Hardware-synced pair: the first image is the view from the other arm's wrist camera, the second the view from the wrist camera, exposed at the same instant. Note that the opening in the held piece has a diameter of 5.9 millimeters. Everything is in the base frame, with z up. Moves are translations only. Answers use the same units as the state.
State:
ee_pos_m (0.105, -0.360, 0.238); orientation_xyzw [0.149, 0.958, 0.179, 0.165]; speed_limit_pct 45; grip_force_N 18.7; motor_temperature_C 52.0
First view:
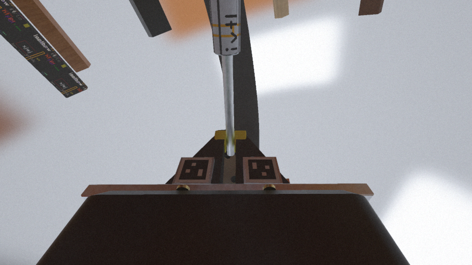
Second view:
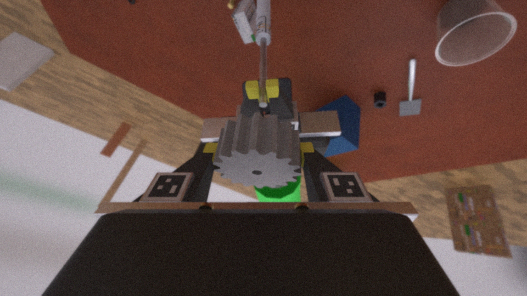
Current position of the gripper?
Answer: (0.105, -0.360, 0.238)
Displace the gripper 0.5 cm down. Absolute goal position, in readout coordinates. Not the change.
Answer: (0.105, -0.360, 0.233)
